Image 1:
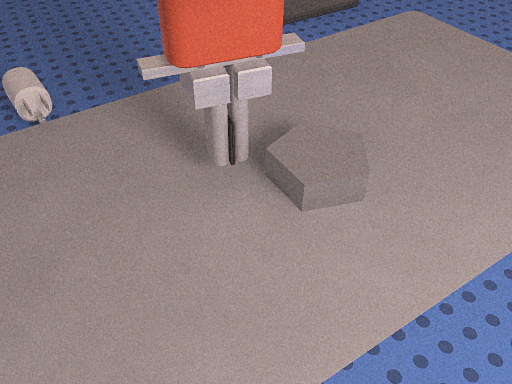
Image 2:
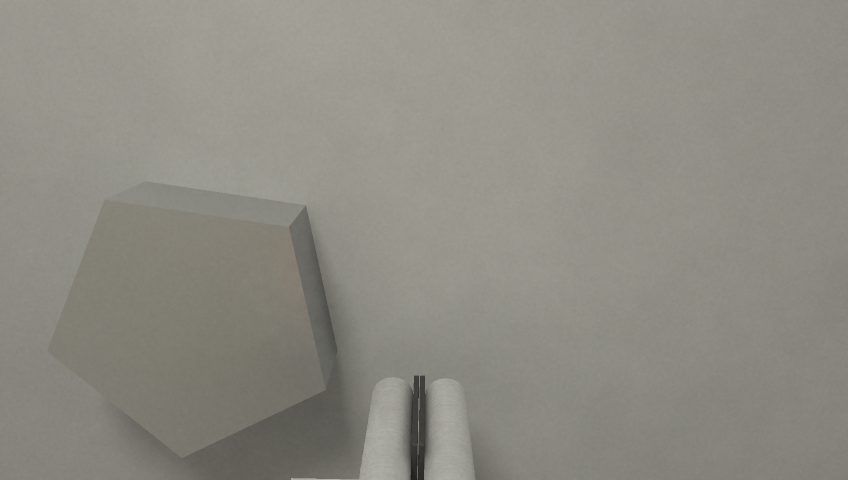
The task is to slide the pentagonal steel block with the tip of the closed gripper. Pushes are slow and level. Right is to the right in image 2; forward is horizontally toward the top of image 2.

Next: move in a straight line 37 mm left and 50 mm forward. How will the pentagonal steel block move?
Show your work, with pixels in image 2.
The push goes from (418, 416) to (267, 233).
In image 2, it goes mostly up.
The center of mass is at (205, 311). Projected to the push's height, it's at (199, 318).
The push's line passes right of the center of mass.
Pushing up, right of the center of mass, turns it counterclockwise.
Answer: It slides, and turns counterclockwise by about 40° (seen from above).
